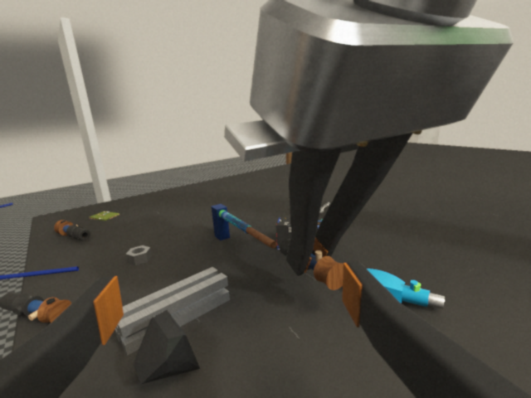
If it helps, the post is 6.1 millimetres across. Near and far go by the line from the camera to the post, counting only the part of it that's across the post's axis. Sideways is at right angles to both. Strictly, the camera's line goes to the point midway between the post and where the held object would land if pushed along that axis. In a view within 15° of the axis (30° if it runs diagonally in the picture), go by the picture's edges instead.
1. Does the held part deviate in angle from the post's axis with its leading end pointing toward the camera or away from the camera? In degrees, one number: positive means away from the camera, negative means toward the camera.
3
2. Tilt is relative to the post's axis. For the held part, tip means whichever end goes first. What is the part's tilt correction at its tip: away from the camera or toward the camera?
The tip needs 3° toward the camera.
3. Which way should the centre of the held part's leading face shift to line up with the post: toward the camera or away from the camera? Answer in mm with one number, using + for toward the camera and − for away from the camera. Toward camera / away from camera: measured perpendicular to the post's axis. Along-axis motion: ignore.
-2.5
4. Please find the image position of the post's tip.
(273, 244)
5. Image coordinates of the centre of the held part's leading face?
(286, 246)
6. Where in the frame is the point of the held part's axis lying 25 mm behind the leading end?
(306, 258)
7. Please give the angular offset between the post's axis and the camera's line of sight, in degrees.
42
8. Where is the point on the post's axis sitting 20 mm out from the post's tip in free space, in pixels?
(288, 254)
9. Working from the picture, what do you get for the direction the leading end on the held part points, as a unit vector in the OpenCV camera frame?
[-0.49, -0.21, 0.85]
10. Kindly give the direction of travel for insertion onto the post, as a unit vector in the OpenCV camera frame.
[-0.54, -0.23, 0.81]
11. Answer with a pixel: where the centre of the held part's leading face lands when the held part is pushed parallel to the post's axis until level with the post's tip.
(274, 239)
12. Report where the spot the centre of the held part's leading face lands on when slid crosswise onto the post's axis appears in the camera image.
(285, 252)
